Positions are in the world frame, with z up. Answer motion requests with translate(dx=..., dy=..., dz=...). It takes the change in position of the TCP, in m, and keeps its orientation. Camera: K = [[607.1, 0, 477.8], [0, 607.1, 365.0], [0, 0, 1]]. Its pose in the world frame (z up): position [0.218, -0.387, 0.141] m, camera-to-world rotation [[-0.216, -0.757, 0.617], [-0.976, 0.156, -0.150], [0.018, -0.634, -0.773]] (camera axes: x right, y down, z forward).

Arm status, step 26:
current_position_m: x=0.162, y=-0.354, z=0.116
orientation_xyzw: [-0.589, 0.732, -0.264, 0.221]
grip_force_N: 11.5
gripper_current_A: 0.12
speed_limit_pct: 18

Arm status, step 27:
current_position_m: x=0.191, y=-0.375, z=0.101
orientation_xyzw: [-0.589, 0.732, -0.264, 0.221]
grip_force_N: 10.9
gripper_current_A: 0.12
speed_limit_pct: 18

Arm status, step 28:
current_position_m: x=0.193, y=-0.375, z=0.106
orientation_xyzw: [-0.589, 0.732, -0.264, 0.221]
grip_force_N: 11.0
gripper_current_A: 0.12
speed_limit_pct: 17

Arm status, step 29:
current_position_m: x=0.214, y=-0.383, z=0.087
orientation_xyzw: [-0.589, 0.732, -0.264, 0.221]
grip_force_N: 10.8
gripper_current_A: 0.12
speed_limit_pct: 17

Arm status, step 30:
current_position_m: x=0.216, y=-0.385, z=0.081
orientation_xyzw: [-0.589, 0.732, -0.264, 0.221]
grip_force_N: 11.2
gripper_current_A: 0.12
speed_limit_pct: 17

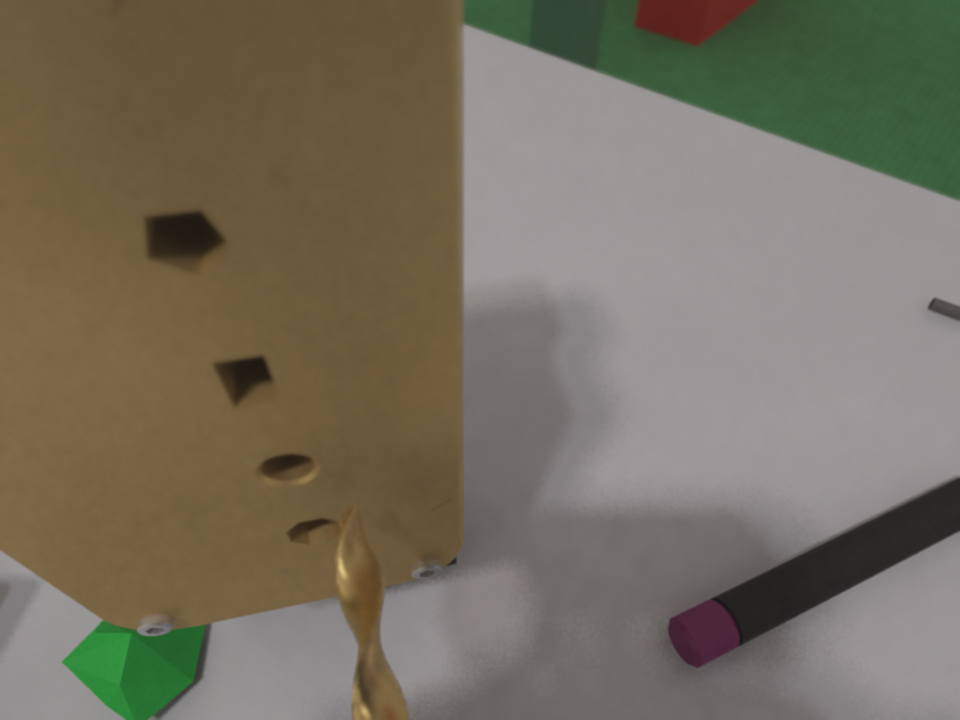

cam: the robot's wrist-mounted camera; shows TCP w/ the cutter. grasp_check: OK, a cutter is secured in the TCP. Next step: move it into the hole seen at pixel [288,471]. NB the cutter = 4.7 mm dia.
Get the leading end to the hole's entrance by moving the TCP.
translate(dx=0.003, dy=0.005, dz=0.007)
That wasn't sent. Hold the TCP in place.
translate(dx=0.000, dy=0.000, dz=0.000)
